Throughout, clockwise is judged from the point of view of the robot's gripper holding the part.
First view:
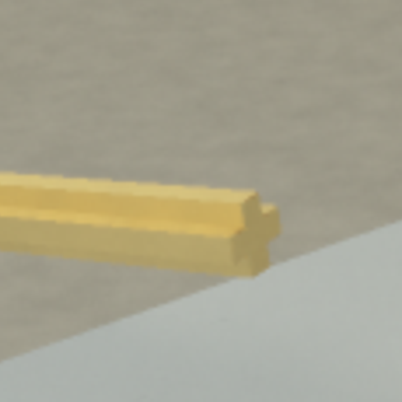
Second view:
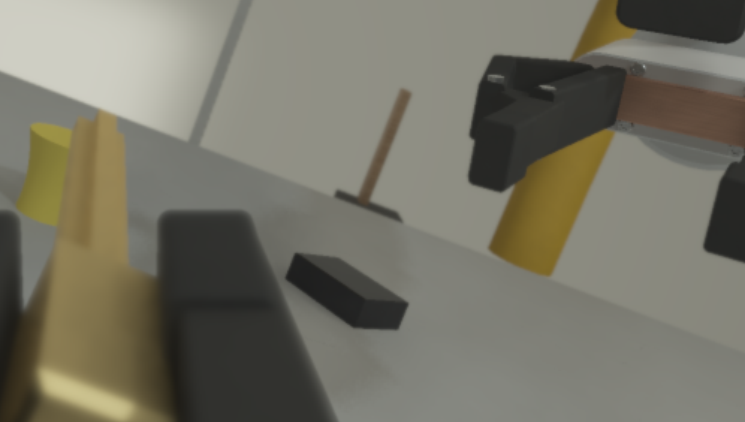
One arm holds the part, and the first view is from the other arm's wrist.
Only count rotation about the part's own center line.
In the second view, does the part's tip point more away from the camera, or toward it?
Away
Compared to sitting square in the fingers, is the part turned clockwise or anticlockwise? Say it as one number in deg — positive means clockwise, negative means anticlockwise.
24
